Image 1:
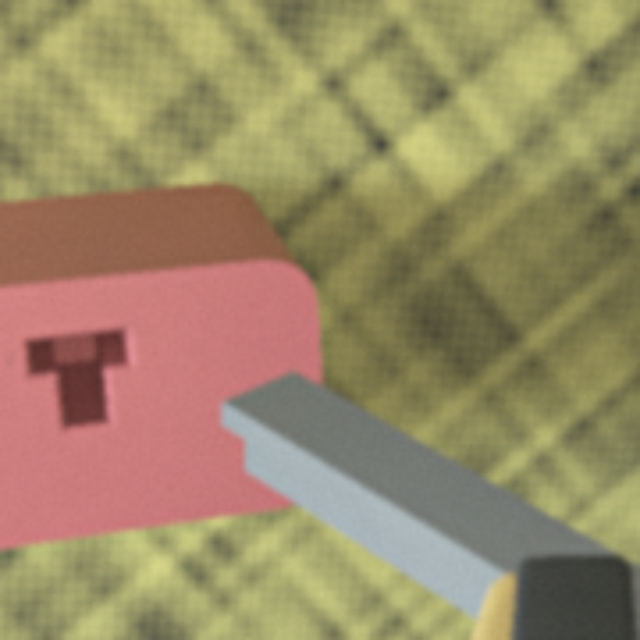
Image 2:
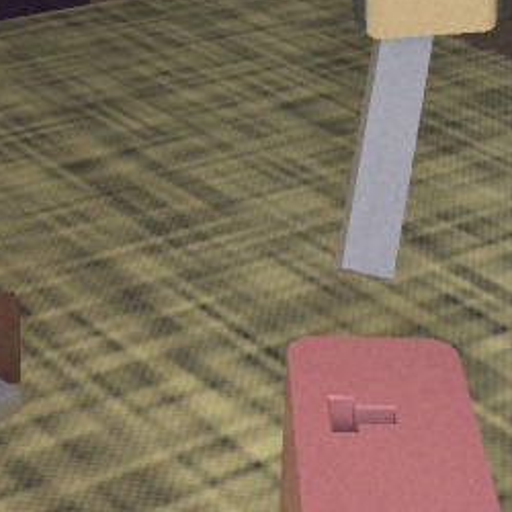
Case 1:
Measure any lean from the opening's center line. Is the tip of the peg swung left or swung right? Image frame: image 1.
It's swung left.
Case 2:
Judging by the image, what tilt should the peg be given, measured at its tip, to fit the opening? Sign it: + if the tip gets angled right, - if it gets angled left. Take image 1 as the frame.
27.7°
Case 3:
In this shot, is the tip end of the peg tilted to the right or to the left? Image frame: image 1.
It's tilted to the left.
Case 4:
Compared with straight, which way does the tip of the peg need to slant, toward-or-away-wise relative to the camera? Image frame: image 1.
Away from the camera
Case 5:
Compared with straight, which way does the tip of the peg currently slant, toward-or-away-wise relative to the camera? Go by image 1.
Toward the camera
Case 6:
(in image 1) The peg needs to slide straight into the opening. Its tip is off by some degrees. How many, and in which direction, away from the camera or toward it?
16.7 degrees, toward the camera.
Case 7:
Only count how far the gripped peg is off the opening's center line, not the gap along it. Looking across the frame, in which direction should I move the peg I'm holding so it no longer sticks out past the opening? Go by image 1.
To the left.
